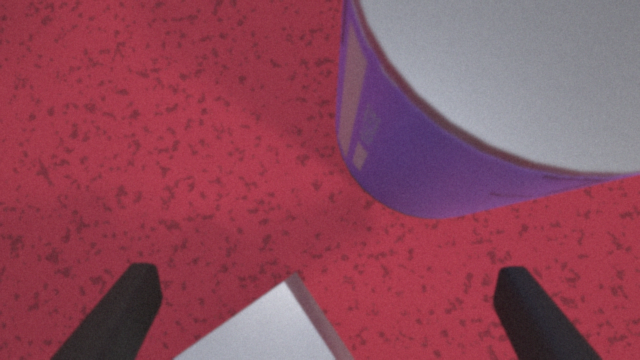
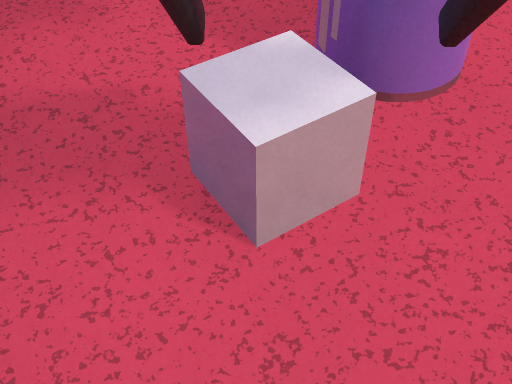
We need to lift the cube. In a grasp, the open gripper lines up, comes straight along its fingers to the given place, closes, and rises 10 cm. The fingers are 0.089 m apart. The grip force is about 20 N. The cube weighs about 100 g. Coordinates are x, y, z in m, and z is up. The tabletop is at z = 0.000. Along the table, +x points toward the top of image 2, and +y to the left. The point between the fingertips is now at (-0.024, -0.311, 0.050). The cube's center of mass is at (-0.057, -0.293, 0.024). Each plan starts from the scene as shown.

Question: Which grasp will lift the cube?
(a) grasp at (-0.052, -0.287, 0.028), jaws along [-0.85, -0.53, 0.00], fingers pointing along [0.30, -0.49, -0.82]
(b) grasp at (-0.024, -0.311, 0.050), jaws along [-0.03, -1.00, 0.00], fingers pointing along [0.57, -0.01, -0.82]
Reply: (a)

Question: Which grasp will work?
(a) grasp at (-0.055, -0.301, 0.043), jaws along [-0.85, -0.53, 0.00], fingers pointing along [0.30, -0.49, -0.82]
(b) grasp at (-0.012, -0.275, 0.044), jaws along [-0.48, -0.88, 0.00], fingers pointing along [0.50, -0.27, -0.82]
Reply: (a)

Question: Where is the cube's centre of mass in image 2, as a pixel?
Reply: (274, 136)

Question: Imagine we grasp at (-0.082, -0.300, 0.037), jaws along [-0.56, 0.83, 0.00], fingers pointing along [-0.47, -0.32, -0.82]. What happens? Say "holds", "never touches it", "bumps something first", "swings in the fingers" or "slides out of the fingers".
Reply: holds

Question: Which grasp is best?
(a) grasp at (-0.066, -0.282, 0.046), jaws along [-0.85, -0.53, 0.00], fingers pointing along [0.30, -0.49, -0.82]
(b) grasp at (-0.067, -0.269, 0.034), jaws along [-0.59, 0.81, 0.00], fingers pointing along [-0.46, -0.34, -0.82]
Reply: (a)

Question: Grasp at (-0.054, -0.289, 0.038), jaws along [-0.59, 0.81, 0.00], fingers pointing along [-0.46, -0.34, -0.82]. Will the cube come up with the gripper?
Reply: Yes.

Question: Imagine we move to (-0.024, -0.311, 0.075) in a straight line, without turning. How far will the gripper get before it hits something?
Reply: All the way

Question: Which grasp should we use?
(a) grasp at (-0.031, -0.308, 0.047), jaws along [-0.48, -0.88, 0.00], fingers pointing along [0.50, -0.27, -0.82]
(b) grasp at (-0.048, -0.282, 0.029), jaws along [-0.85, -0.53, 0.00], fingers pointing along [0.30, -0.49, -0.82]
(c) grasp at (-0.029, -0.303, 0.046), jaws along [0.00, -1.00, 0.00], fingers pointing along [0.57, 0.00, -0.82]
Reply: (b)

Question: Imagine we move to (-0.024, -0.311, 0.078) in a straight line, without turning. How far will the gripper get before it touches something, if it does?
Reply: All the way
